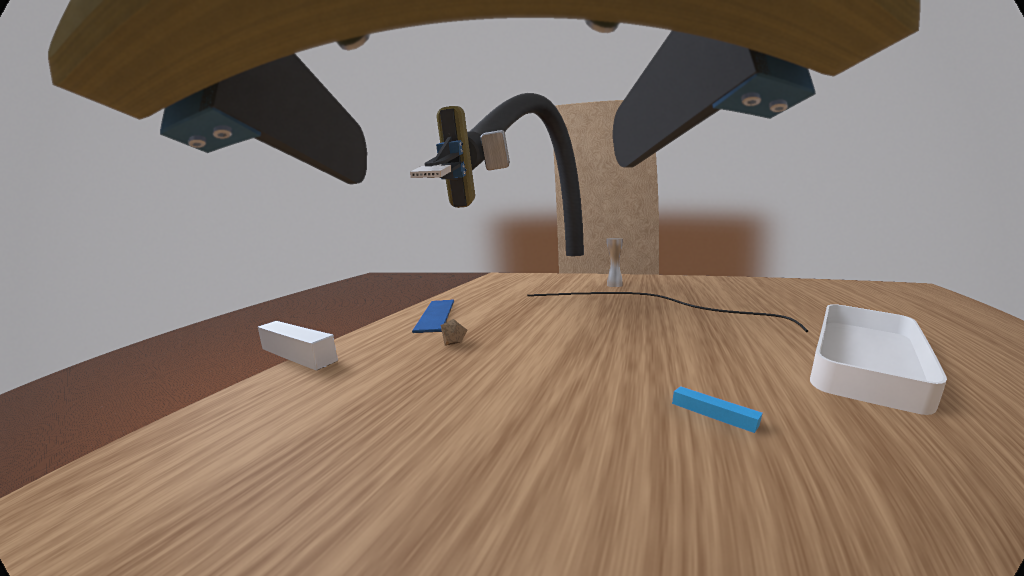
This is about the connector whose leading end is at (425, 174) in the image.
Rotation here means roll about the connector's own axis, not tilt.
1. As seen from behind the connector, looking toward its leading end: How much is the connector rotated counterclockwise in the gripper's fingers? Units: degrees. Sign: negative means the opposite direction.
5

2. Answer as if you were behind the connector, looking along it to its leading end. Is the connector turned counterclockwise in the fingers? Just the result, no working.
Yes

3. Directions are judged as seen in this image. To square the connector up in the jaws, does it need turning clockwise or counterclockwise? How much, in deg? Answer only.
Counterclockwise, 5°
